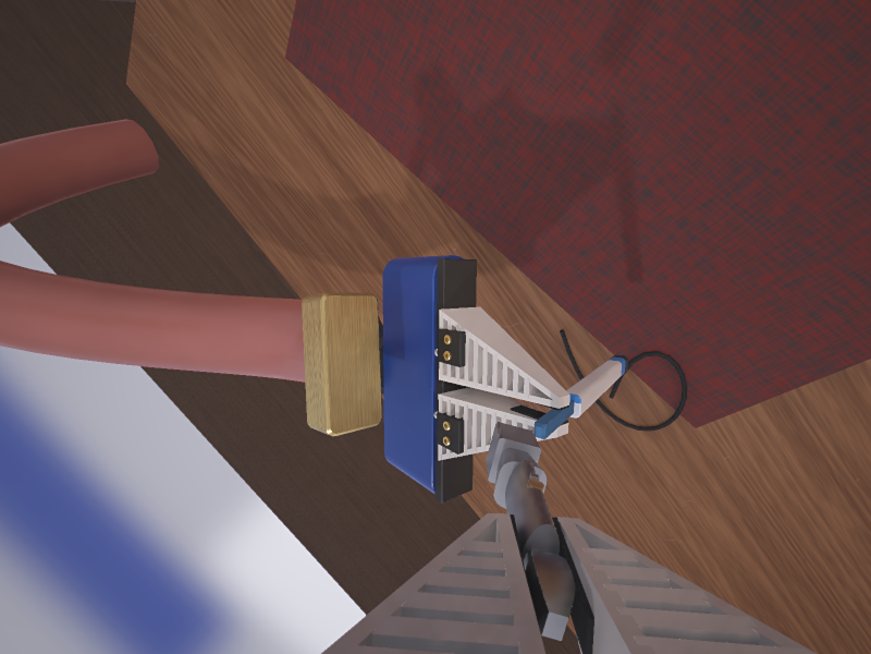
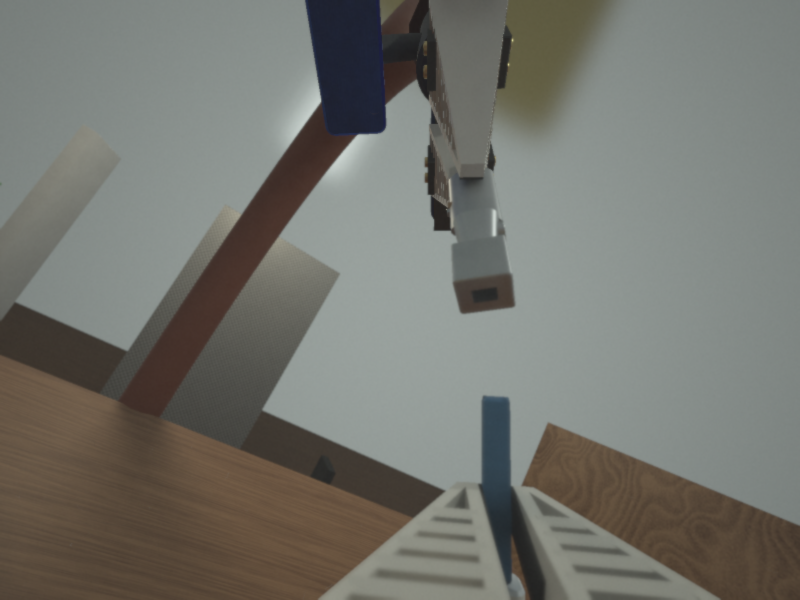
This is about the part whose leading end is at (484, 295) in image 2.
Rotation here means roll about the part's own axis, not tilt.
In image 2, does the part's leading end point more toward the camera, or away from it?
toward

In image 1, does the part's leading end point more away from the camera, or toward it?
away

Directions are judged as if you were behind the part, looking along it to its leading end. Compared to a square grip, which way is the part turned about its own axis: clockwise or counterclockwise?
clockwise
